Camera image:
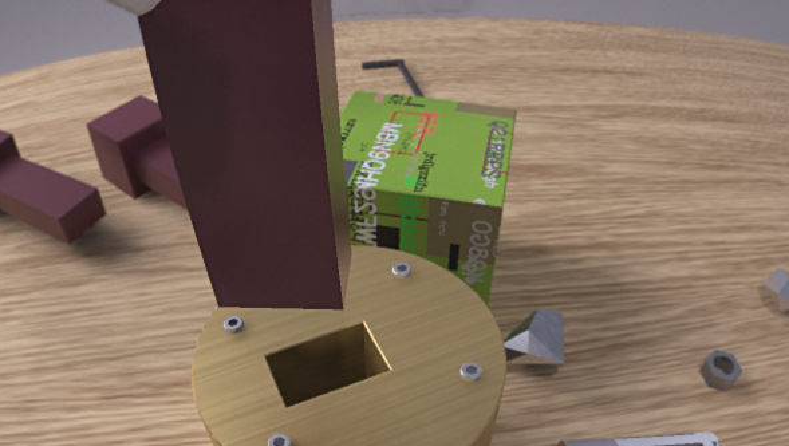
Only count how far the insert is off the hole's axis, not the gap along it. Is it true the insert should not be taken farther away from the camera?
No

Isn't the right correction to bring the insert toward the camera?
No

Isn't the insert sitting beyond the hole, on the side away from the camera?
No

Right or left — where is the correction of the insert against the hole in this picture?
Right

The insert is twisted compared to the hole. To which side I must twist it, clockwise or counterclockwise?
Counterclockwise
